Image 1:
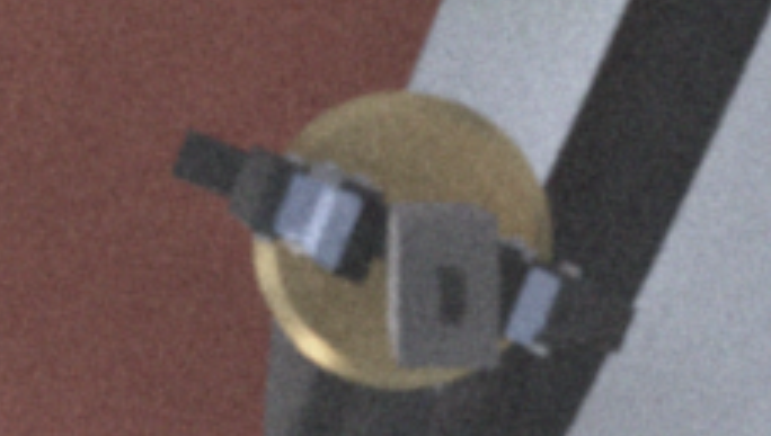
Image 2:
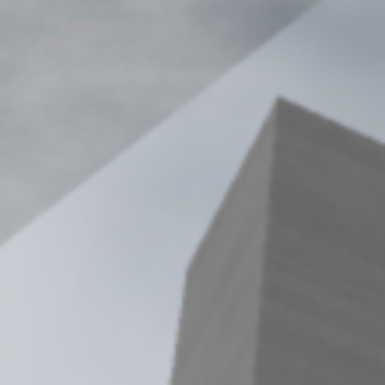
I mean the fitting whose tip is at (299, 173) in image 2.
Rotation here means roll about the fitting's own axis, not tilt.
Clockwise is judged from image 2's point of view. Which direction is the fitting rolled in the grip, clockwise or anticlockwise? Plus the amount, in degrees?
clockwise, 22 degrees
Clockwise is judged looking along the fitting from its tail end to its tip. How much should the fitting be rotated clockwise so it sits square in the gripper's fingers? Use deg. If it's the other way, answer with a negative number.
-22
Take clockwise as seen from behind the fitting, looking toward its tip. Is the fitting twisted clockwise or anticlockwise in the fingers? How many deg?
clockwise, 22 degrees
